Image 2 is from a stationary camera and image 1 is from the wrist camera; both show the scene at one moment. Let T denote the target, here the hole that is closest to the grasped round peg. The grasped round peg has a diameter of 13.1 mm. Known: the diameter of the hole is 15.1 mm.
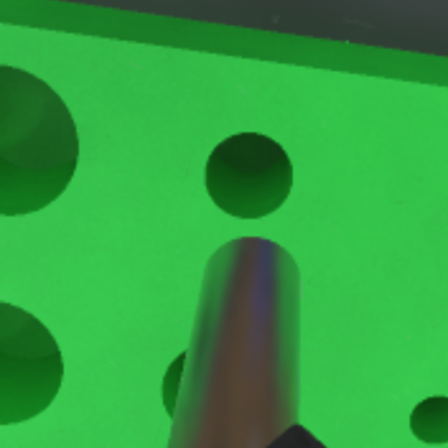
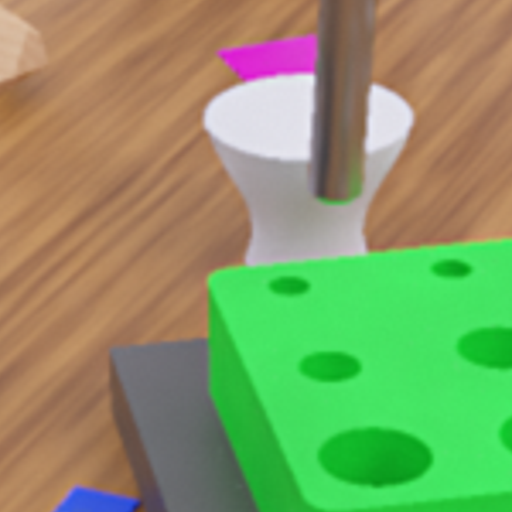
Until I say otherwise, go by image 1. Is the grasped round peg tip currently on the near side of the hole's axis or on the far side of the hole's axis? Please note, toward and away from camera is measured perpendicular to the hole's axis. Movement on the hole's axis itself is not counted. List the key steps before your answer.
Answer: Image 1: tip at (252, 276), hole at (248, 176)
Image 2: tip at (334, 196), hole at (329, 366)
Let g be the gap along the axis, d the offset away from image 1's camera, and s the offset to the right in image 1
s ≈ 0.8 mm
In image 1 it looks 13.2 mm out along the axis: 0.28 g + 0.96 d - 0.01 s = 13.2
In image 2 it looks 39.0 mm out along the axis: 0.87 g + 0.18 d + 0.46 s = 39.0
Solving: g = 44.2 mm, d = 0.9 mm
So: Far side
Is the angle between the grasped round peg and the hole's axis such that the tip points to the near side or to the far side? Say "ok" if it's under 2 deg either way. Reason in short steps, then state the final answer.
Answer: If it were straight, the grasped round peg would be seen about 21° from end-on
It's seen about 24° from end-on
Its tail end leans 24 - 21 = 3° to the far side, so its tip points to the near side
So: Near side
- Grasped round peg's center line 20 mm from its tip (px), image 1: (244, 344)
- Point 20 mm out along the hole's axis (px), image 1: (247, 213)
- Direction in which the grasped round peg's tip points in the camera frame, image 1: [0.05, -0.48, 0.88]
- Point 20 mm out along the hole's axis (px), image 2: (330, 291)
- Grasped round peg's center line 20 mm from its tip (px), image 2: (340, 117)
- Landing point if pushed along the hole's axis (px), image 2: (332, 364)
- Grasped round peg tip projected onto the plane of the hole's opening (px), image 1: (253, 182)
